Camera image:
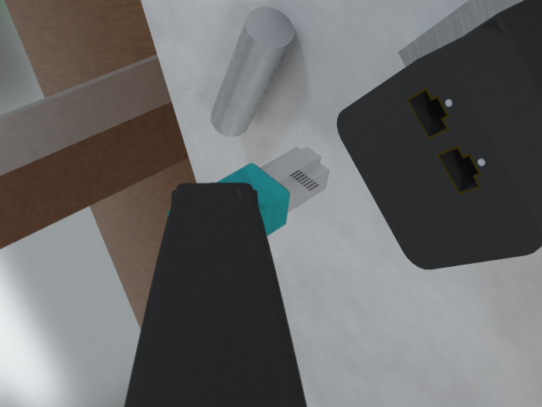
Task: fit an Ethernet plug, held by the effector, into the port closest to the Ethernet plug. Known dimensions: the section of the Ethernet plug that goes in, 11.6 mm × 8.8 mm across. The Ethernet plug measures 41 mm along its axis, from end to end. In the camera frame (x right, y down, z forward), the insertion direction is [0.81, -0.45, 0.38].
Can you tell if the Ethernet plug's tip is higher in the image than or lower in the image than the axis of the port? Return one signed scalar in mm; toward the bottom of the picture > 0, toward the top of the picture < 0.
-2.6

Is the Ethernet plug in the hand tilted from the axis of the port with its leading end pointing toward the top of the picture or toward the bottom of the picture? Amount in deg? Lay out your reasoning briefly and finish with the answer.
Leading end at [311, 167]
10 mm back along its center line: [284, 184]
If it were straight, that would be at [282, 183]
The difference has a component of 1.4 px toward the bottom of the picture
At about 3.96 px/mm, that's 1.4 / 3.96 = 0.4 mm
Its rear end leans asin(0.4 / 10) = 2° that way, so its leading end points toward the top of the picture
Answer: Up, 2°

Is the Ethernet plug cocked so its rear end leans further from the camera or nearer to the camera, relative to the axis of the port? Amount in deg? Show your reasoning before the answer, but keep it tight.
If it were straight, the Ethernet plug would be seen about 57° from end-on
It's seen about 54° from end-on
Its rear end leans 57 - 54 = 3° nearer to the camera, so its leading end points further from the camera
Answer: Nearer, 3°

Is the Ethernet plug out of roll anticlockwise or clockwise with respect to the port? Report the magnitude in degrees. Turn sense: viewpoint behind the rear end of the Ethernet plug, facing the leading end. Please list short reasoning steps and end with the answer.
Across its leading end, its midline runs from [296, 155] to [328, 179]
Matched to the port, that would run from [300, 147] to [323, 186]
So it's rolled about 36° anticlockwise
Answer: Anticlockwise, 36°

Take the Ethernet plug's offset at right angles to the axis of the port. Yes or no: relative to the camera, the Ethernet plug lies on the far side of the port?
Yes

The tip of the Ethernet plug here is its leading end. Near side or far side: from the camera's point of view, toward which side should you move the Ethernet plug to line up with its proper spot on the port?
Near side

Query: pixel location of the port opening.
[427, 114]

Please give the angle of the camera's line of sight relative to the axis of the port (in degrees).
45°

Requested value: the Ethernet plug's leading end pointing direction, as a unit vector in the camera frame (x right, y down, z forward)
[0.78, -0.47, 0.43]

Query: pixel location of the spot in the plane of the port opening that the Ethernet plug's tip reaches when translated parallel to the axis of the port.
[418, 108]
